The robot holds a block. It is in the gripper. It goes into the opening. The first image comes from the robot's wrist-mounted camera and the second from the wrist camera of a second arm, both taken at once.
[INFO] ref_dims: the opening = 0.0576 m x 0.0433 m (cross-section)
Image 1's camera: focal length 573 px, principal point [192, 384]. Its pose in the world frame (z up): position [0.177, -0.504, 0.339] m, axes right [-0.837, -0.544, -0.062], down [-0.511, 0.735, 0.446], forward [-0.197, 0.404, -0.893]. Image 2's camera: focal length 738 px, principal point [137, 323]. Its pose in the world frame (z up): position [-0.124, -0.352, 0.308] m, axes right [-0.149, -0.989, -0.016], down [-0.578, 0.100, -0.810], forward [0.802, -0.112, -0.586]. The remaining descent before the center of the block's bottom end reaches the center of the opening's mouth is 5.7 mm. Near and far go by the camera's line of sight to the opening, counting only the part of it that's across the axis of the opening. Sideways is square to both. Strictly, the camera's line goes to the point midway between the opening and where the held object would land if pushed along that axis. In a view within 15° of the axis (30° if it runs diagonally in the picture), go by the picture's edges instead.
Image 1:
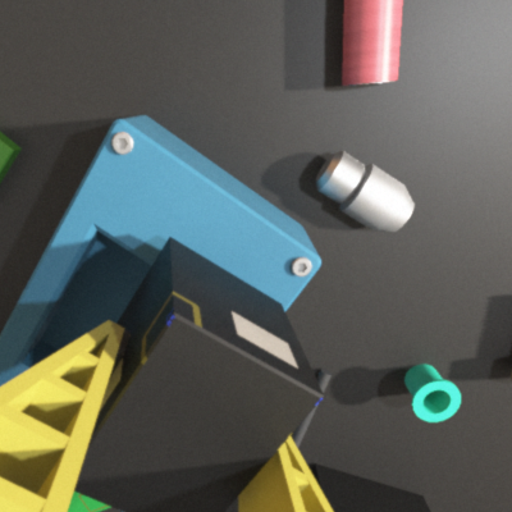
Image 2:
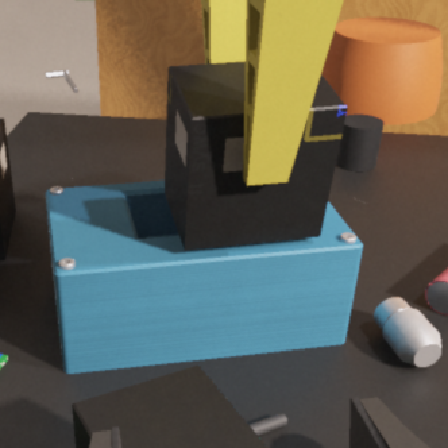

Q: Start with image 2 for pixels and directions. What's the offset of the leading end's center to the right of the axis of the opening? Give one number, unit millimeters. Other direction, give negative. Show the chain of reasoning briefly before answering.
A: Leading end at [239, 214], opening at [194, 208]
Gap along the axis ≈ 5.7 mm
Pushed straight in, it lands at [238, 226]
Its miss has a component of 44.5 px to the right
Scale that way ≈ 2.28 px/mm
Offset = 44.5 / 2.28 = 19.5 mm
So: 19.5
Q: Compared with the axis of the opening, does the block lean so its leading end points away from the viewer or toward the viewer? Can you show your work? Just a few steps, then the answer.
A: Leading end at [239, 214]
10 mm back along its center line: [241, 194]
If it were straight, that would be at [240, 193]
The difference has a component of 1.4 px toward the viewer
At about 1.06 px/mm, that's 1.4 / 1.06 = 1.3 mm
Its rear end leans asin(1.3 / 10) = 7° that way, so its leading end points away from the viewer
So: away
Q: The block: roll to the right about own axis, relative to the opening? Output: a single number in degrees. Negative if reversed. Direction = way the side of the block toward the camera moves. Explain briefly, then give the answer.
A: Across its leading end, its midline runs from [175, 220] to [301, 208]
Matched to the opening, that would run from [175, 220] to [301, 209]
So it's rolled about 1° to the right
So: 1
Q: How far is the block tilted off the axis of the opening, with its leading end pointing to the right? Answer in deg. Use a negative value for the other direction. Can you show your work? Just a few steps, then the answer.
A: Leading end at [239, 214]
10 mm back along its center line: [241, 194]
If it were straight, that would be at [240, 193]
The difference has a component of 0.8 px to the right
At about 2.41 px/mm, that's 0.8 / 2.41 = 0.3 mm
Its rear end leans asin(0.3 / 10) = 2° that way, so its leading end points to the left
So: -2
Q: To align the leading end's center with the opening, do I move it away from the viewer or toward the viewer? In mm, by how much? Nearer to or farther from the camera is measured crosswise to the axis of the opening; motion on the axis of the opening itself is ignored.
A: 15.8 mm away
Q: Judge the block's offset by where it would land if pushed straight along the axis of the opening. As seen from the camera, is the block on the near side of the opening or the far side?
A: near
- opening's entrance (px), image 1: [110, 335]
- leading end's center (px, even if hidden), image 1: [180, 339]
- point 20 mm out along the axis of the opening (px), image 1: [98, 358]
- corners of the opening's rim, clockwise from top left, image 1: [95, 231], [207, 303], [122, 424], [19, 365]
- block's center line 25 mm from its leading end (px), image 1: [182, 376]
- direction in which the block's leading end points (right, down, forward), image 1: [-0.05, -0.51, 0.86]
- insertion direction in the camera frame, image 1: [0.06, -0.45, 0.89]
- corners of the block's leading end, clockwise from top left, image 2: [166, 193], [287, 182], [317, 237], [185, 250]
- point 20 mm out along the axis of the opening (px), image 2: [196, 166]
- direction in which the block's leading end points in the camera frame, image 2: [0.00, 0.72, 0.69]
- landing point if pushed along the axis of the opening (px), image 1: [181, 333]
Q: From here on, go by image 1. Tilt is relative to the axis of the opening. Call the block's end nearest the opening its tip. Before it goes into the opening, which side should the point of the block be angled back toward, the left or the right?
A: It should be angled back toward the right.
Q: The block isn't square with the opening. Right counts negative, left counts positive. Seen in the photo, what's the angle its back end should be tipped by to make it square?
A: 7°
